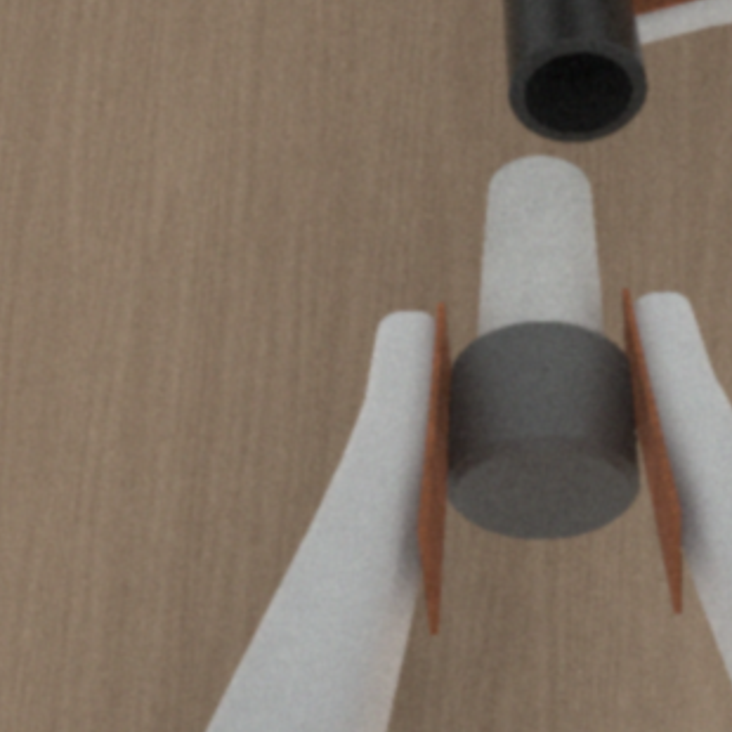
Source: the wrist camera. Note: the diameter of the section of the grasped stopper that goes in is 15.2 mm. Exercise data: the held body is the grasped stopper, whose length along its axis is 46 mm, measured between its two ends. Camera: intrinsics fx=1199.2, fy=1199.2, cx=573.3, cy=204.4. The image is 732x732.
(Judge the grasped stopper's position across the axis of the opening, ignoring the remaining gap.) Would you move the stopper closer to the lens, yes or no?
Yes
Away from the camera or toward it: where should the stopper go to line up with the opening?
Toward it
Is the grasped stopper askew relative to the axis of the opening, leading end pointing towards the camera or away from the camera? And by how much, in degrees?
0 degrees
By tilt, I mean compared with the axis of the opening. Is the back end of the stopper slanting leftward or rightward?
It slants leftward.
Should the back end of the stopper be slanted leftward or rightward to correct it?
It should be slanted rightward.
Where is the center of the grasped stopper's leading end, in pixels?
[539, 192]
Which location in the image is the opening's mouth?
[578, 94]
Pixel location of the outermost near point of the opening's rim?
[574, 52]
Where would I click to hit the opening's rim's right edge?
[632, 88]
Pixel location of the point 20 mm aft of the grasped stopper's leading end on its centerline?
[540, 310]
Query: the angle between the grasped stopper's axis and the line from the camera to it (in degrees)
46
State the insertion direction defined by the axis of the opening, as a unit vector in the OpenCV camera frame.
[-0.08, -0.73, 0.68]
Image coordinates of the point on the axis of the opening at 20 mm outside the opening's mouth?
[590, 194]
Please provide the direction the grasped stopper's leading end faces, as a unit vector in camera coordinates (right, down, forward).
[-0.03, -0.73, 0.68]
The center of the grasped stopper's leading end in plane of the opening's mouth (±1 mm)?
no
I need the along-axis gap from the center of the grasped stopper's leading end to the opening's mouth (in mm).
17.8
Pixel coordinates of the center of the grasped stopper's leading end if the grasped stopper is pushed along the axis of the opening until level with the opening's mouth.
[532, 103]
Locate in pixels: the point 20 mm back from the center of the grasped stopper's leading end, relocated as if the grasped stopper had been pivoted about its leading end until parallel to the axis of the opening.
[549, 310]
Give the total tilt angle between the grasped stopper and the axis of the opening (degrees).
3
